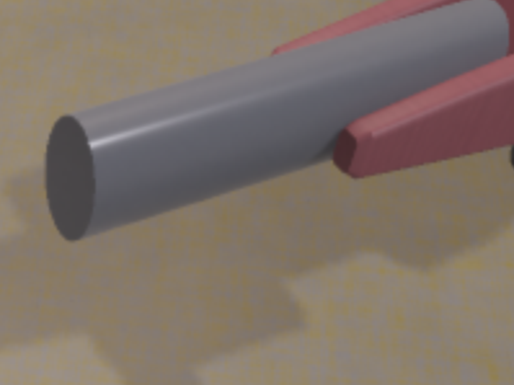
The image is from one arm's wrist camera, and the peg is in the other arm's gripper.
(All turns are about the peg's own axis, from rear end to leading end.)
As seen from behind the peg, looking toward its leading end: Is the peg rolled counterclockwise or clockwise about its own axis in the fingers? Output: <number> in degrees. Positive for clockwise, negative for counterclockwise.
-15.4

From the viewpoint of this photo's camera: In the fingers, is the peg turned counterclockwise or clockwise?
clockwise
